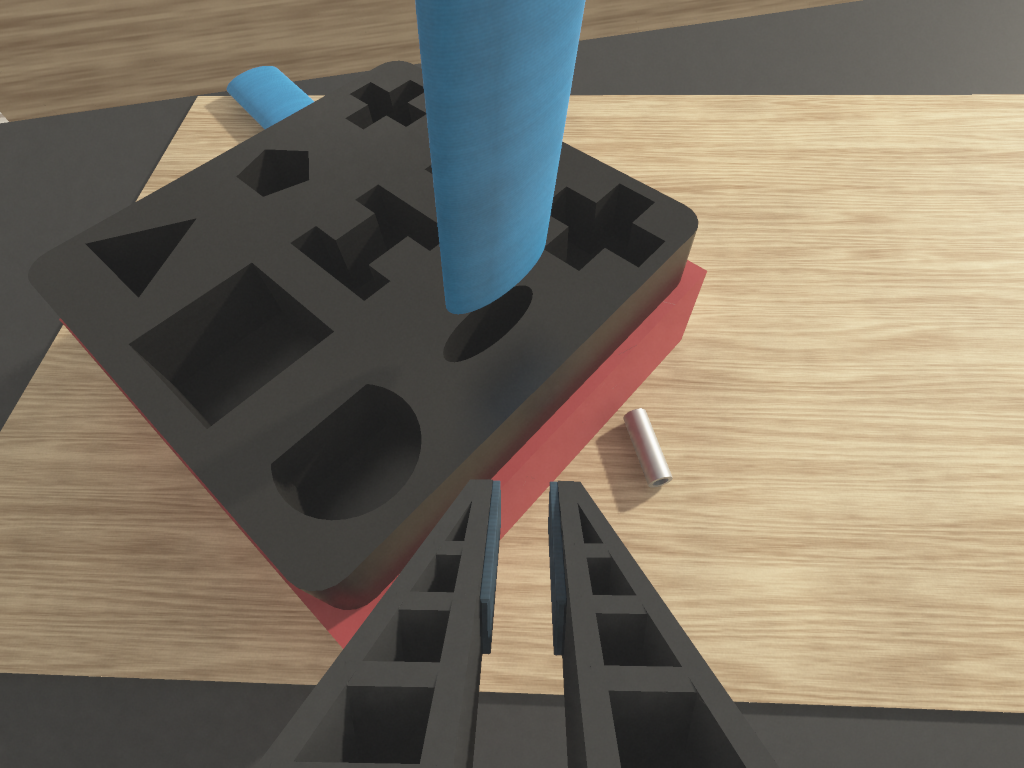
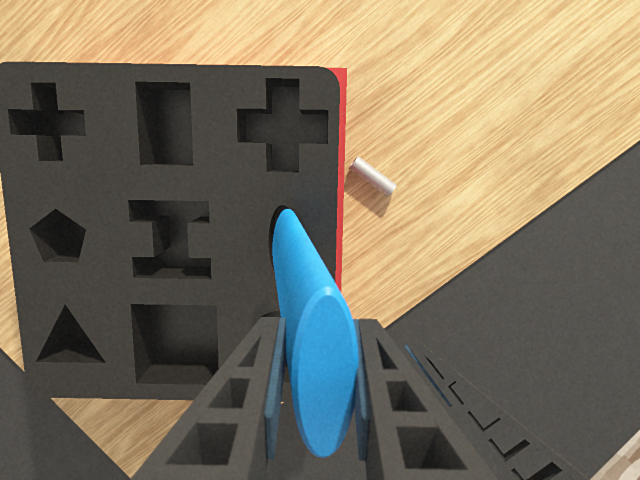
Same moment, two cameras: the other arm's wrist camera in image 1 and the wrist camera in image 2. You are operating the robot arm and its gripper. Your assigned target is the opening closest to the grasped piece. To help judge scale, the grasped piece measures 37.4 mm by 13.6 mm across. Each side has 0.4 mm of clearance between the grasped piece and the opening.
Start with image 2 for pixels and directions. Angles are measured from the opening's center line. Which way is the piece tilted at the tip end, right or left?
Left
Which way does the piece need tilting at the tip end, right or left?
Right
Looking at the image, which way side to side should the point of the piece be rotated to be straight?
Right
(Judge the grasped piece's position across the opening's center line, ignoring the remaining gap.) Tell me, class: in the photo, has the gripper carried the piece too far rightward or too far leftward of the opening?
It has carried it too far rightward.
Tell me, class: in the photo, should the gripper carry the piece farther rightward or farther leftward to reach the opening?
It should carry it farther leftward.
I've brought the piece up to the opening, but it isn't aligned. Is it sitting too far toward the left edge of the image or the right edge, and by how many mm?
The right edge, 4.3 mm
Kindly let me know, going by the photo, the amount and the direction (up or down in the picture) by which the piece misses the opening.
Up, 1.3 mm
